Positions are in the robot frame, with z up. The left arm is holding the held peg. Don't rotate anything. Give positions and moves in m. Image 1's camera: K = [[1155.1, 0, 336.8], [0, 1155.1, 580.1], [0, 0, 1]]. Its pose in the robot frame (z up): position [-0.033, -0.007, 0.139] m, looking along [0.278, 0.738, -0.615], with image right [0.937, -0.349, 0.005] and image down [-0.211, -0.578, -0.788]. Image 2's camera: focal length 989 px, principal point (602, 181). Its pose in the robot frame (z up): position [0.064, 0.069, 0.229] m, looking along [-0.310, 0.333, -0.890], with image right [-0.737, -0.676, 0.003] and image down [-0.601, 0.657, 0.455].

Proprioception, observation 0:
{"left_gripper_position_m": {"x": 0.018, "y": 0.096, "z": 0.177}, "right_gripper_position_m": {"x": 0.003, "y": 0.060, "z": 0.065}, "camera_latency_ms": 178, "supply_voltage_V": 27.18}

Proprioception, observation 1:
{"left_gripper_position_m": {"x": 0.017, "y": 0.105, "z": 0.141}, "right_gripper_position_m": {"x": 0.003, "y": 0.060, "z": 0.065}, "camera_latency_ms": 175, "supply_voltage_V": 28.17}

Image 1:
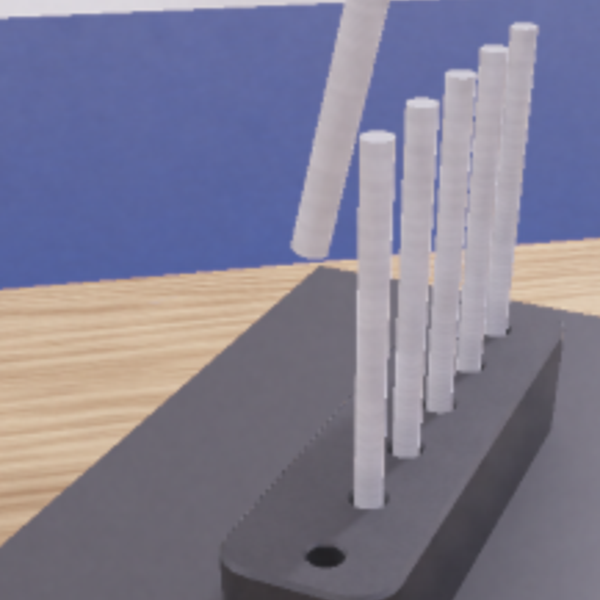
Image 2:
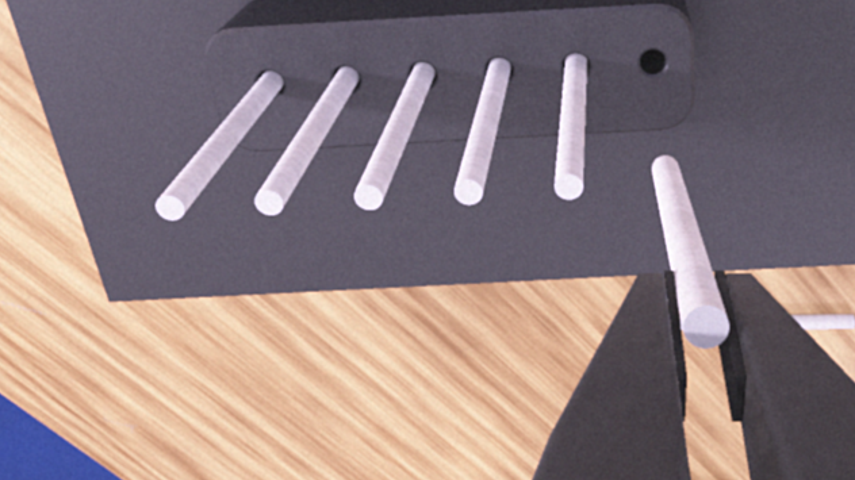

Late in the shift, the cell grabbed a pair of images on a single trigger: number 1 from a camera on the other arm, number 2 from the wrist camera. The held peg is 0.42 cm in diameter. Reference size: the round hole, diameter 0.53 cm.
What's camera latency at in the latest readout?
175 ms
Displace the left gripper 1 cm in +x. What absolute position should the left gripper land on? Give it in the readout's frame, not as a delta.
{"x": 0.027, "y": 0.105, "z": 0.141}
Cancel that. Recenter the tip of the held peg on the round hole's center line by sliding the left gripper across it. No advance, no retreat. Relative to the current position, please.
{"x": 0.001, "y": -0.002, "z": 0.000}
